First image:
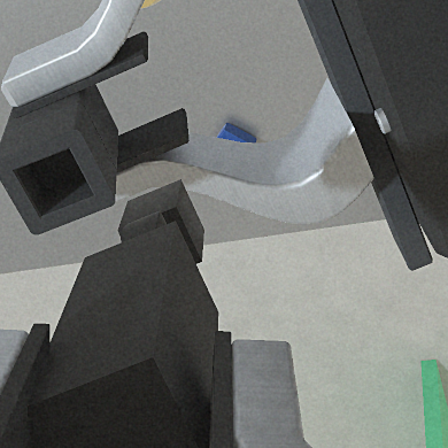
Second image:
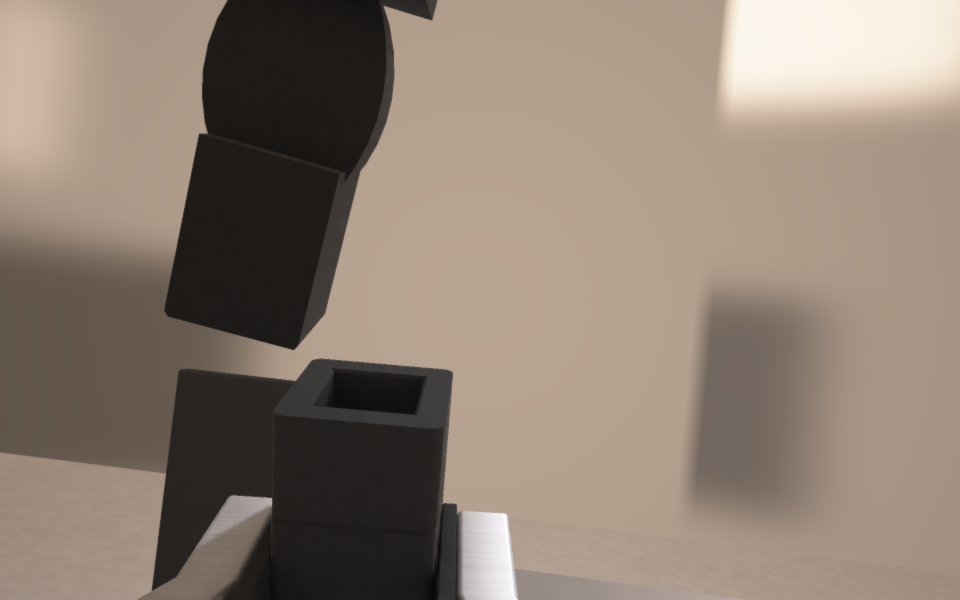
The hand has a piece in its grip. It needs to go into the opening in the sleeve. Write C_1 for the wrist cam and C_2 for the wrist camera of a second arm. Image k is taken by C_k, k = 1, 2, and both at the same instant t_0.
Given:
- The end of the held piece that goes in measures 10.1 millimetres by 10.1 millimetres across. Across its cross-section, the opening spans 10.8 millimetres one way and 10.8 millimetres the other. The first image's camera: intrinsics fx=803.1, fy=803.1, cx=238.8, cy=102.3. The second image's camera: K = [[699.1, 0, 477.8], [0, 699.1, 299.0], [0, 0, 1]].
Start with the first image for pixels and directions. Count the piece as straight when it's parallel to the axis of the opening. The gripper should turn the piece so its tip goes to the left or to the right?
So the tip goes to the left.

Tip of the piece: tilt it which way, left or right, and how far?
7° to the left

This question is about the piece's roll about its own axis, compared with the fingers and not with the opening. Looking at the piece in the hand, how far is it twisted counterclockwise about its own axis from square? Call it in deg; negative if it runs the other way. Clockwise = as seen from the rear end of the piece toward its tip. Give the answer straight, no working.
26

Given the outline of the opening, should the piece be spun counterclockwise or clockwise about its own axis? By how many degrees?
2° clockwise

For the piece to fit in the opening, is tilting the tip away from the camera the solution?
No
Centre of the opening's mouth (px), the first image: (55, 183)
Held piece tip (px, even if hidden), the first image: (166, 214)
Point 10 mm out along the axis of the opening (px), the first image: (49, 211)
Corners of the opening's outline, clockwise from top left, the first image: (14, 170), (69, 149), (94, 196), (41, 217)
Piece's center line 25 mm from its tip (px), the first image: (153, 278)
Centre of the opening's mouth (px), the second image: (371, 389)
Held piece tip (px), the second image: (250, 318)
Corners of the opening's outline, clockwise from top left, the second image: (334, 369), (424, 377), (414, 413), (311, 404)
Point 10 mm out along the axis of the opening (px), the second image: (376, 303)
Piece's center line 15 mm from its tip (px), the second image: (291, 136)
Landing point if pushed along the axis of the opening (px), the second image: (249, 463)
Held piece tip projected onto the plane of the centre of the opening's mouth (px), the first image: (164, 178)

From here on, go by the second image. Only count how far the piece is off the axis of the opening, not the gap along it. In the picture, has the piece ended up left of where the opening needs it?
Yes

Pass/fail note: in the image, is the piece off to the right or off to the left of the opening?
Off to the left

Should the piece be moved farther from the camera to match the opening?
Yes
